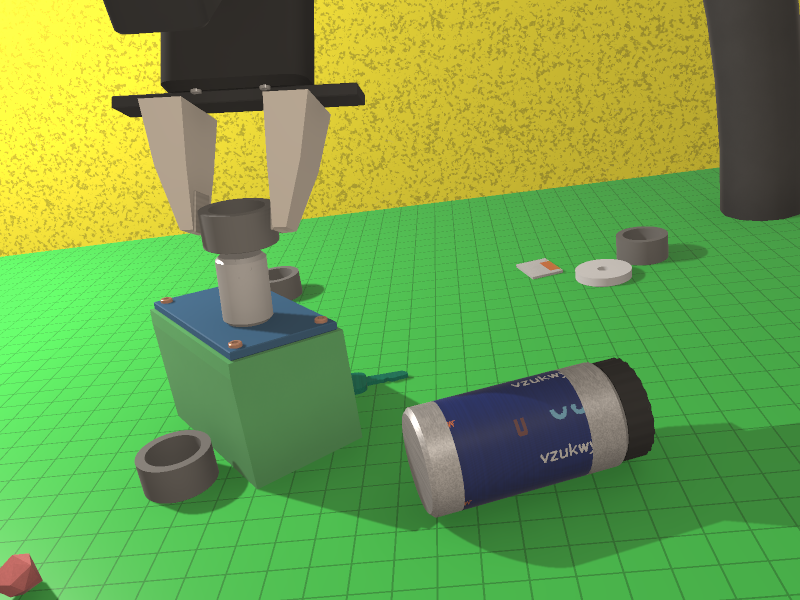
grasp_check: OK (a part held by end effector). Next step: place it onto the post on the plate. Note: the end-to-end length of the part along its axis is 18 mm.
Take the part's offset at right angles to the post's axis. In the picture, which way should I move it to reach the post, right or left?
left
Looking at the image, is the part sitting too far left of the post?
No
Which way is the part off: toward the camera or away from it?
Away from the camera, 3.6 mm.
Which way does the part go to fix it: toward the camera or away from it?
Toward the camera, 3.6 mm.
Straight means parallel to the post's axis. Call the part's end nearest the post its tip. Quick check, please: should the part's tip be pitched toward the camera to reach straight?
Yes
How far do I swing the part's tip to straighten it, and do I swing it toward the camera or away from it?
2°, toward the camera
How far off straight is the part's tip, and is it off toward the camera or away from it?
2°, away from the camera
